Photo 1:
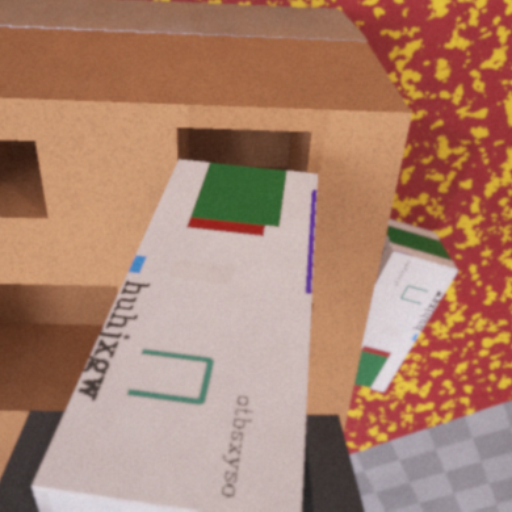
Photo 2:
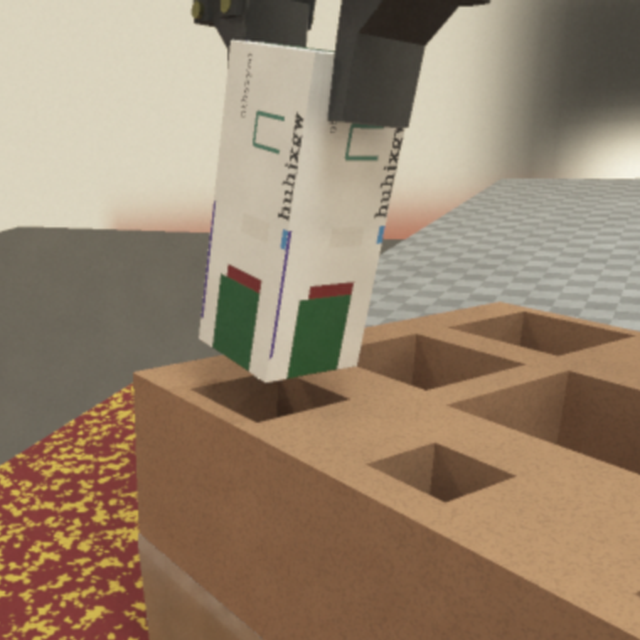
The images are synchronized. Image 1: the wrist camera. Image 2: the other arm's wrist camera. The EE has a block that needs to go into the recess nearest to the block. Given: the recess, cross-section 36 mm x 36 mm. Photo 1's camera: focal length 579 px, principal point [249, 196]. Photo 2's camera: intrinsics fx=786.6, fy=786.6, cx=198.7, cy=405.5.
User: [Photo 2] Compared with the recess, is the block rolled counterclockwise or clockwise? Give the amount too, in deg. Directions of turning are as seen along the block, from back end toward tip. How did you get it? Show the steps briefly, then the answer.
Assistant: Across its tip, its midline runs from [230, 360] to [319, 346]
Matched to the recess, that would run from [230, 360] to [319, 346]
So it's rolled about 0°
So: 0 degrees
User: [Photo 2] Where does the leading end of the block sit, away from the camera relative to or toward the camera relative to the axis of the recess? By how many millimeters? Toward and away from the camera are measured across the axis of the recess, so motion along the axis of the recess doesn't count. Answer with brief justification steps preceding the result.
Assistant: Photo 2: tip at [276, 352], recess at [268, 394]
Photo 1: tip at [244, 222], recess at [241, 187]
Let g be the gap along the axis, d the offset away from photo 2's camera, and s the offset to the right in photo 2
s ≈ 2.0 mm
In photo 2 it looks 12.8 mm out along the axis: 0.94 g + 0.33 d = 12.8
In photo 1 it looks 0.6 mm across the axis (right is positive): 0.75 d - 0.67 s = 0.6
Solving: g = 12.7 mm, d = 2.6 mm
So: 2.6 mm away
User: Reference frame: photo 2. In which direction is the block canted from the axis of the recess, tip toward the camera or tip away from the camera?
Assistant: away
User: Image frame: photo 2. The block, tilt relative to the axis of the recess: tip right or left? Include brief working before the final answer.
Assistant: Tip at [276, 352]
50 mm back along its center line: [301, 188]
If it were straight, that would be at [281, 185]
The difference has a component of 20.6 px right
At about 3.54 px/mm, that's 20.6 / 3.54 = 5.8 mm
Its back end leans asin(5.8 / 50) = 7° that way, so its tip points left
So: left
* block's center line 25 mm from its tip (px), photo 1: [230, 286]
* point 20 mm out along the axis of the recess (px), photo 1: [242, 228]
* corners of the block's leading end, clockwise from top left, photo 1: [178, 159], [317, 173], [303, 279], [181, 264]
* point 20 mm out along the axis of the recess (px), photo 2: [270, 331]
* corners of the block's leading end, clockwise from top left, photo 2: [198, 339], [285, 327], [356, 366], [265, 383]
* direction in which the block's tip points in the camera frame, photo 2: [-0.10, 0.90, 0.43]
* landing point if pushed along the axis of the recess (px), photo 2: [275, 391]
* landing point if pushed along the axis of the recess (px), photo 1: [244, 197]
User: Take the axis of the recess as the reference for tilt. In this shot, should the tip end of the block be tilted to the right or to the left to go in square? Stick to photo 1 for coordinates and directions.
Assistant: It should be tilted to the left.
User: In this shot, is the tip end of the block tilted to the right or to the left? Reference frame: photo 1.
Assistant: It's tilted to the right.
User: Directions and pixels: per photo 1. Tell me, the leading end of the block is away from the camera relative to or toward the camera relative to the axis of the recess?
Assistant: away
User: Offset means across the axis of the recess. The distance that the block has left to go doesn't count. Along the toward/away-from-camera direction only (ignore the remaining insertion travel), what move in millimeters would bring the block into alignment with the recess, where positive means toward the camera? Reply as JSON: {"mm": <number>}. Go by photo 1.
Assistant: {"mm": 3.3}
